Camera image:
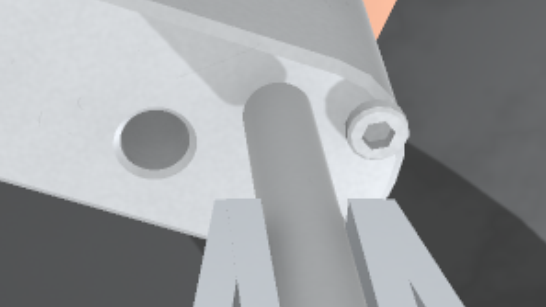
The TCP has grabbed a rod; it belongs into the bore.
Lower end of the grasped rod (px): [277, 115]
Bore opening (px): [155, 143]
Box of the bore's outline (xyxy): [120, 113, 189, 173]
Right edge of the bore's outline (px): [189, 139]
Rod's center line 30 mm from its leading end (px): [305, 242]
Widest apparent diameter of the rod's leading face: 70 px
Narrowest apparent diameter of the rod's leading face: 64 px
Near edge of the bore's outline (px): [150, 113]
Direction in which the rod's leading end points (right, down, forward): [0.02, -0.45, 0.89]
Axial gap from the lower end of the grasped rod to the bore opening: 2 mm
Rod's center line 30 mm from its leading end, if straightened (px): [310, 284]
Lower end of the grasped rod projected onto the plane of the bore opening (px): [275, 106]
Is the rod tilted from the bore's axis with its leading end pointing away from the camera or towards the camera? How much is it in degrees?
Away, 8°
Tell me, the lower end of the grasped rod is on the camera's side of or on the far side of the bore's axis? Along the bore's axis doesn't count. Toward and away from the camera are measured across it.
Camera's side
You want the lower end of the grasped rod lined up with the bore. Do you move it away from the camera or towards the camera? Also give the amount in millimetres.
Away, 3 mm
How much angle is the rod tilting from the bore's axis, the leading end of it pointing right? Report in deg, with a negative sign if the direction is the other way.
0
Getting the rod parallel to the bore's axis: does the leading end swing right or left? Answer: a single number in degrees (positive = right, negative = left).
0
